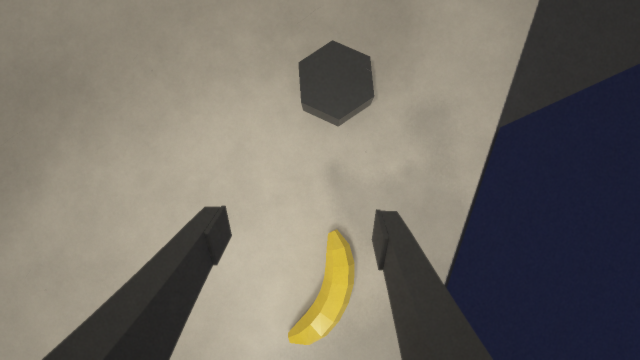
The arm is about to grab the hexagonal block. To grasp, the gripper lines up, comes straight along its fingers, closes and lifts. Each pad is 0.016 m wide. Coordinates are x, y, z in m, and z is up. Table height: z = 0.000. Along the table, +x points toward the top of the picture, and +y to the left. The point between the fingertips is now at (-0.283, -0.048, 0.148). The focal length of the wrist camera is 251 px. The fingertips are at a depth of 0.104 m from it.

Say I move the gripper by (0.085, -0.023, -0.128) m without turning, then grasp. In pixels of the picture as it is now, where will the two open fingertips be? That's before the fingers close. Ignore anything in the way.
(306, 124) and (369, 125)

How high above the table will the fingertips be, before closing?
0.020 m

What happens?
The fingers miss it, and close on air.
